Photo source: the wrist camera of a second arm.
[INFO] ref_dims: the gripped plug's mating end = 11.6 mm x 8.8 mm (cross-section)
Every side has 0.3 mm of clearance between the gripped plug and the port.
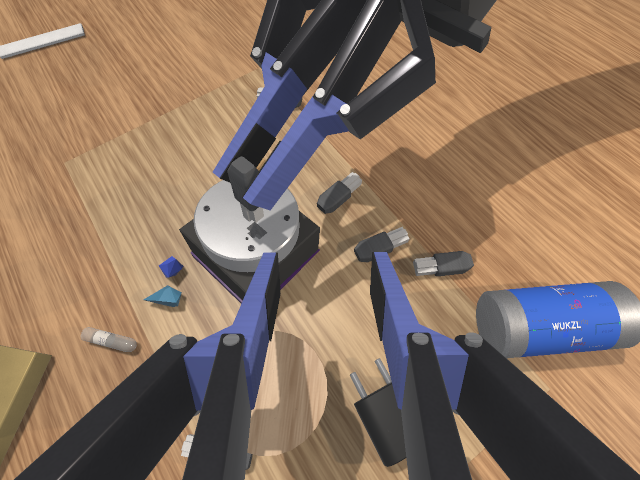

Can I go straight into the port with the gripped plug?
Yes. It's lined up and straight, so push it straight in.
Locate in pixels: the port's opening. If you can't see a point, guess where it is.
(256, 230)
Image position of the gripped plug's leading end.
(253, 214)
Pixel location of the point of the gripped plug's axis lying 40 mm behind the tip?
(243, 168)
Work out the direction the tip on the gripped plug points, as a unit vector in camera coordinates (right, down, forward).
[-0.05, 0.49, 0.87]
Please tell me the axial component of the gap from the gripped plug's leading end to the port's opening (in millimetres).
18.2 mm
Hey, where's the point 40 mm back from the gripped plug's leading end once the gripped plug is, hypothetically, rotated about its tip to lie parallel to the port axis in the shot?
(243, 169)
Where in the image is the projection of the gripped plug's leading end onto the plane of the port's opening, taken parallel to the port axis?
(256, 230)
